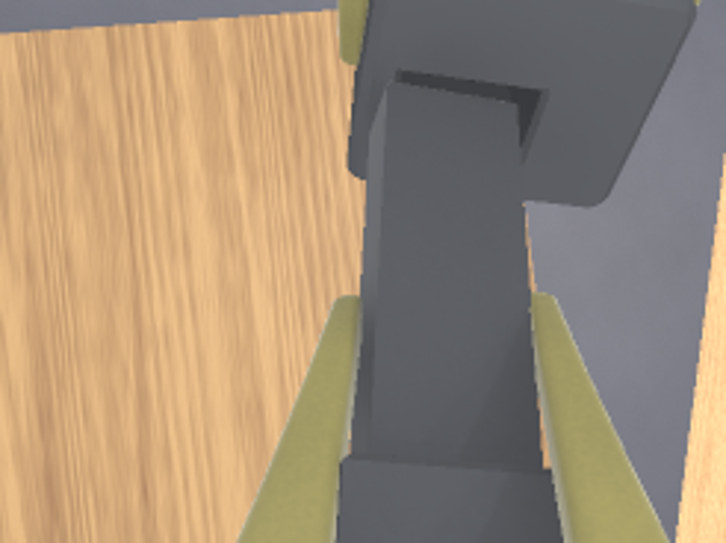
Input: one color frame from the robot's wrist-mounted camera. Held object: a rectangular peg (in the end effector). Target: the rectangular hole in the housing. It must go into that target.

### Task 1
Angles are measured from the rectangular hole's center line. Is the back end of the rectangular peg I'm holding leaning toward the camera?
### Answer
No.
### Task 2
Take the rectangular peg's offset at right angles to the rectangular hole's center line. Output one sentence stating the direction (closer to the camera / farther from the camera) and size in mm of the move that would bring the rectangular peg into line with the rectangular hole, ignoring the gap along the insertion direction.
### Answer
Move it 2.9 mm farther from the camera.
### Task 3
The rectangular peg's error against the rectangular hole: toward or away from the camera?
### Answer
Toward
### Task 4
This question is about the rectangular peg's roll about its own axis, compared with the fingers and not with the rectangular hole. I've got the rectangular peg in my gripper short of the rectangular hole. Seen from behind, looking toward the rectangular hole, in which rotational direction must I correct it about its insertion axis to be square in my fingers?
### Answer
Counter-clockwise
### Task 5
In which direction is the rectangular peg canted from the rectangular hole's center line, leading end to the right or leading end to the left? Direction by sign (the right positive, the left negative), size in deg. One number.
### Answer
+1
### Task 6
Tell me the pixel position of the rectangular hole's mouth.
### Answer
(463, 121)
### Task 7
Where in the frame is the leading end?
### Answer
(441, 113)
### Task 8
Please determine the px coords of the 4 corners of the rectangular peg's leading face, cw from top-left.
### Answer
(393, 81), (507, 101), (485, 143), (378, 125)
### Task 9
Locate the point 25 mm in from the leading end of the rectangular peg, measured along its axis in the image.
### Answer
(442, 265)
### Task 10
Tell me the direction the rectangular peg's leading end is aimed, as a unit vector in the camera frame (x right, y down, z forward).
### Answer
[0.00, -0.79, 0.61]
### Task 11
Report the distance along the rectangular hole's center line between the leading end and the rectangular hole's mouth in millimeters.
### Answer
1.2 mm
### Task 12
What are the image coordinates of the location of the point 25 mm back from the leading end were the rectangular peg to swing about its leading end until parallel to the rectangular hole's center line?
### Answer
(444, 247)
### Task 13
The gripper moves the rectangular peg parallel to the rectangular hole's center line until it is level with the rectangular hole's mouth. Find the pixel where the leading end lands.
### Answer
(441, 108)
